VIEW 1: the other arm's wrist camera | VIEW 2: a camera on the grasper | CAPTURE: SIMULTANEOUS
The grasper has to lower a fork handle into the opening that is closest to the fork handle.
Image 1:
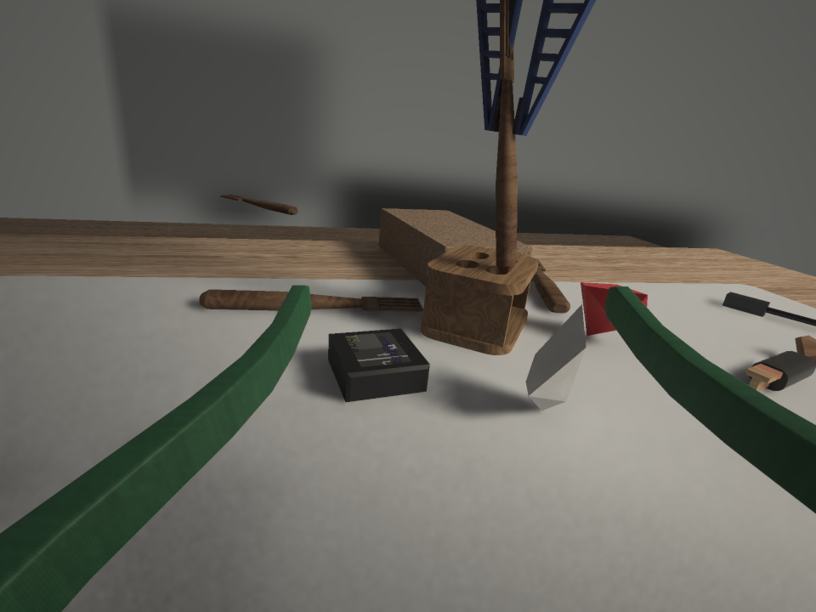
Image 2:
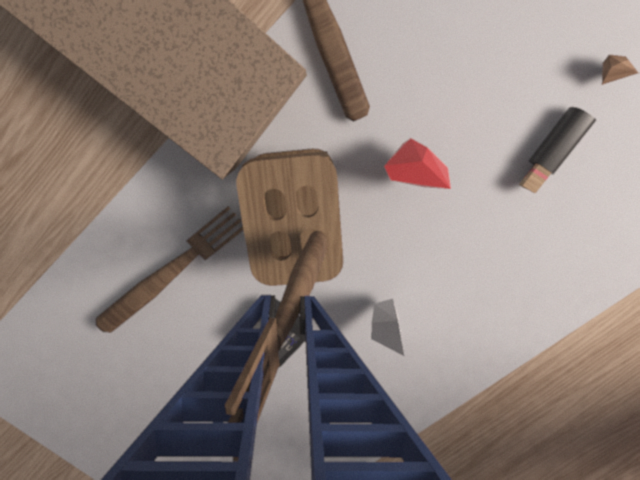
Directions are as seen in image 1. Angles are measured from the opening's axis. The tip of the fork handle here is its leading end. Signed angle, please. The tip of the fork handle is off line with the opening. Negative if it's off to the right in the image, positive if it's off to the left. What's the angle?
-9°

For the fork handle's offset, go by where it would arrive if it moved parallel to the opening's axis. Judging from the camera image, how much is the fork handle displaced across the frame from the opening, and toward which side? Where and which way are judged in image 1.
5 mm toward the right

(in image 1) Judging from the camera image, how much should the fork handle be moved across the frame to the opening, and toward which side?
5 mm toward the left
